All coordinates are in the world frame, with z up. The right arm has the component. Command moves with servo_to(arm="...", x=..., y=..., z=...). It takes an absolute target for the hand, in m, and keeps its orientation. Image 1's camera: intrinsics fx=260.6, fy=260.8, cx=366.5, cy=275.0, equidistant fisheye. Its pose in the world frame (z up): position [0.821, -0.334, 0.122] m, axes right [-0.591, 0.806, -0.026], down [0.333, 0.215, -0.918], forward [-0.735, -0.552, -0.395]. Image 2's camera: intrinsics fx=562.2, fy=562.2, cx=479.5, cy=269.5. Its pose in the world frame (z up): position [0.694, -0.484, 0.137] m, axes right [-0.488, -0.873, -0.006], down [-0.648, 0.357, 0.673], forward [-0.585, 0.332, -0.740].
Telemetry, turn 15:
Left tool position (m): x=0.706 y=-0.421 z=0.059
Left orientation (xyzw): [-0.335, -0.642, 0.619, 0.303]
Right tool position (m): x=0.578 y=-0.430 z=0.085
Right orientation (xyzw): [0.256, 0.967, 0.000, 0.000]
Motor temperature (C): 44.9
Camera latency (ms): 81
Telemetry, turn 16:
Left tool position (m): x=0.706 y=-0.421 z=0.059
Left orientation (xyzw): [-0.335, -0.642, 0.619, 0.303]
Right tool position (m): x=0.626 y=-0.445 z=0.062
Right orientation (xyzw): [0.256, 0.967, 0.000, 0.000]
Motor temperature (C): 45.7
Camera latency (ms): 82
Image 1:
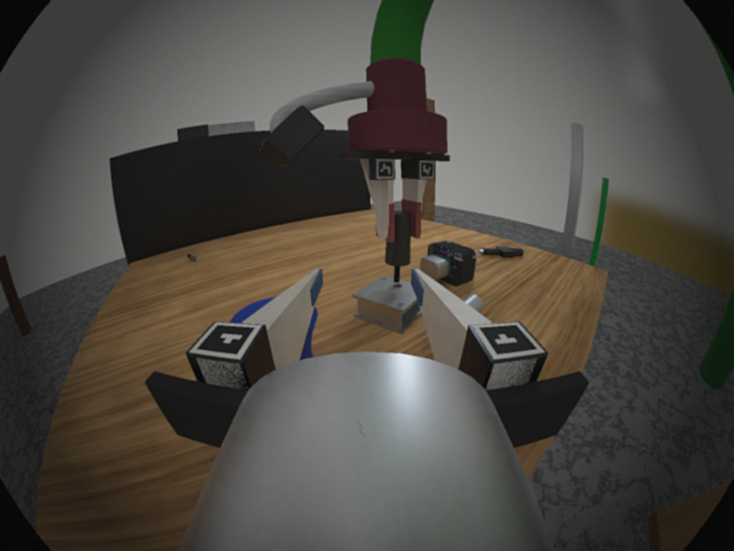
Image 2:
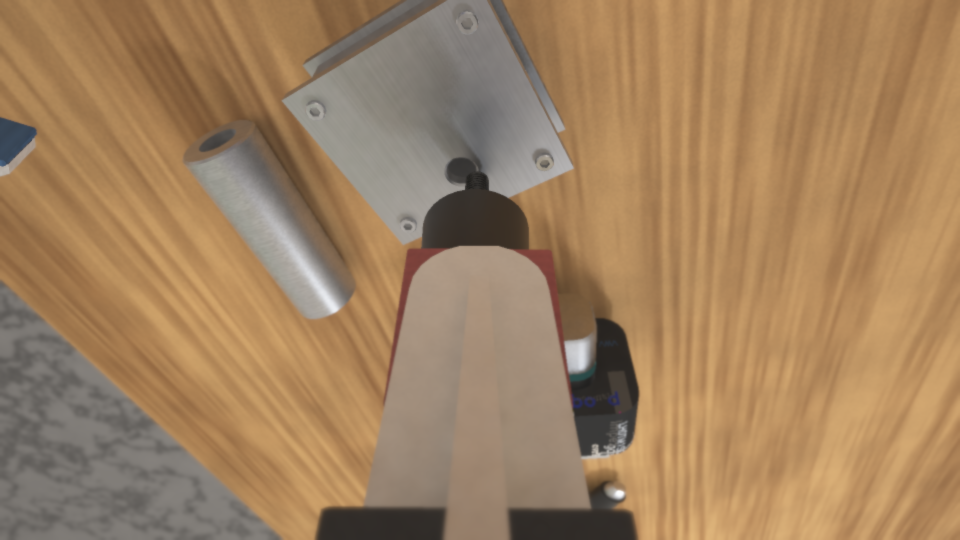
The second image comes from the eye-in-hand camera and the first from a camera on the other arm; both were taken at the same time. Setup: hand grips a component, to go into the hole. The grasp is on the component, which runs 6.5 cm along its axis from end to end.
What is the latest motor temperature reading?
45.7 C
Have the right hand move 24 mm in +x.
servo_to(arm="right", x=0.650, y=-0.445, z=0.062)
